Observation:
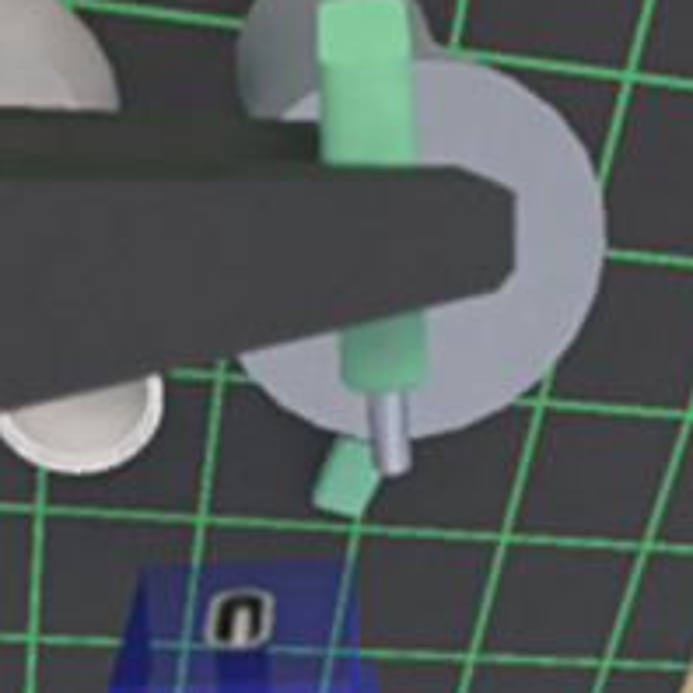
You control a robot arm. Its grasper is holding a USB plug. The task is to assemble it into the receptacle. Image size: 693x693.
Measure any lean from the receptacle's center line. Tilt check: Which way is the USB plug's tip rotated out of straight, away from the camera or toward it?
The tip is rotated 11.8° away from the camera.
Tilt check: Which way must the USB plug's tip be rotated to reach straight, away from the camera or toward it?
The tip must be rotated 11.8° toward the camera.
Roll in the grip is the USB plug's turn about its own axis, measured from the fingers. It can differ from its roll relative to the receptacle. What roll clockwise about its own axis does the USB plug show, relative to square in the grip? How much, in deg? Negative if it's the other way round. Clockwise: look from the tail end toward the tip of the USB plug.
17.9
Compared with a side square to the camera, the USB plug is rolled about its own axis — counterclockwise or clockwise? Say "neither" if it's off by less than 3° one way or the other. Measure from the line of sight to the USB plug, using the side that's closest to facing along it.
neither
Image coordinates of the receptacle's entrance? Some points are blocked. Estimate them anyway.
[239, 618]
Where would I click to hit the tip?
[389, 445]
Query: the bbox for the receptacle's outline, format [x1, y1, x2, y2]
[213, 593, 264, 644]
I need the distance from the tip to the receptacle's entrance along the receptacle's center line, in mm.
11.7 mm
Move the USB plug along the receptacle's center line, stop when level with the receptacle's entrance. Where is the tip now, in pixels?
[394, 607]
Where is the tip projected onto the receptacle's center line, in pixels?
[227, 454]
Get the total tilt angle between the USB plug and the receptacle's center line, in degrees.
12.1°
